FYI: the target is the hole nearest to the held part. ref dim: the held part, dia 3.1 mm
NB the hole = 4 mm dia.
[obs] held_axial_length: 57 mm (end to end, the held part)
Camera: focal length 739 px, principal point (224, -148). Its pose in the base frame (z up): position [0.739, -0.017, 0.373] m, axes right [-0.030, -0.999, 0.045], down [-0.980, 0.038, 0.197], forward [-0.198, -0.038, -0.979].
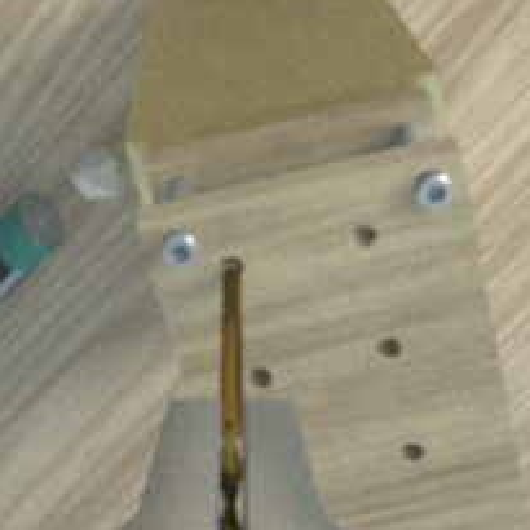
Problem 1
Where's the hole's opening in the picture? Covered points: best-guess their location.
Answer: (230, 268)
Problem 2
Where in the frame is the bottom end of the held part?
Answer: (232, 273)
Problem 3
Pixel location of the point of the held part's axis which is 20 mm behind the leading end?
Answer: (231, 391)
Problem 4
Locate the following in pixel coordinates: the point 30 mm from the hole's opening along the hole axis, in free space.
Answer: (243, 458)
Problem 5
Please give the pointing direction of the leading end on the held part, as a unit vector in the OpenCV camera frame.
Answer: [0.01, -0.21, 0.98]
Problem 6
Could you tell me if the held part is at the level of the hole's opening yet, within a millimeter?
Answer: Yes
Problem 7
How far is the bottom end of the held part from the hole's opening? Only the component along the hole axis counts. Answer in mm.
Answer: 0.2 mm
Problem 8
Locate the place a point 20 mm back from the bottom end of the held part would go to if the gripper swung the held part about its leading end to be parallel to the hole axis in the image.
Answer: (240, 388)
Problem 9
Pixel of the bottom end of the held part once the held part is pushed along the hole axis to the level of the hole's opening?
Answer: (231, 272)
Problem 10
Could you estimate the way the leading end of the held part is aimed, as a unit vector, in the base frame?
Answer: [0.01, -0.06, -1.00]
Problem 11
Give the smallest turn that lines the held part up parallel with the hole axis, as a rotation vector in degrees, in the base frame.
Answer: [3, 1, 0]
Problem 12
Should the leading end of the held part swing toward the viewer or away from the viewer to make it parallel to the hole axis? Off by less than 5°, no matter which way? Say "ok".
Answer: ok
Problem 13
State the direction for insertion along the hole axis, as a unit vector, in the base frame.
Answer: [0.00, 0.00, -1.00]
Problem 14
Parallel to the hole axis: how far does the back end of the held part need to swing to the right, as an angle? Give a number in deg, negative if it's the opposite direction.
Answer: 3
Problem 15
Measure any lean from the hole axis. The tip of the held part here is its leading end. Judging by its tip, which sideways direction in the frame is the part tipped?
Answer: Right
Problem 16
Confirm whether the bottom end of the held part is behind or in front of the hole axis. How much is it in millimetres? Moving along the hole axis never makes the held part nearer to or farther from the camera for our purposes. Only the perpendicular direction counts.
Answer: 0.9 mm behind
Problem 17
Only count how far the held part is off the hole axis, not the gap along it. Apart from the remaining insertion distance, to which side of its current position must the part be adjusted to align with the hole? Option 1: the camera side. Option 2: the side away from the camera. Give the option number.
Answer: 1
